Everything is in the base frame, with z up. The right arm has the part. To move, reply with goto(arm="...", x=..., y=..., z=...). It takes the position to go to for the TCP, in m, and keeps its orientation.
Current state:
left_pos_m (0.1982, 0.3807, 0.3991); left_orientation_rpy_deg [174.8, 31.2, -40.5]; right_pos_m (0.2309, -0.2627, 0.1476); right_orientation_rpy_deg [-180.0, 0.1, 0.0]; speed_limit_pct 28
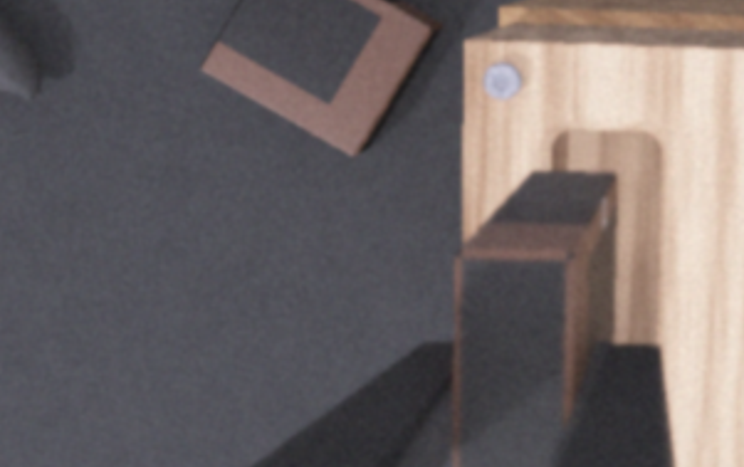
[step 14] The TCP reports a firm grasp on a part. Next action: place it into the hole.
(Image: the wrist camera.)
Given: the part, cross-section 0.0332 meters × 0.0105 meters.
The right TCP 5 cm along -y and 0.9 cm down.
goto(arm="right", x=0.2309, y=-0.3127, z=0.1386)
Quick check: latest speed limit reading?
28%
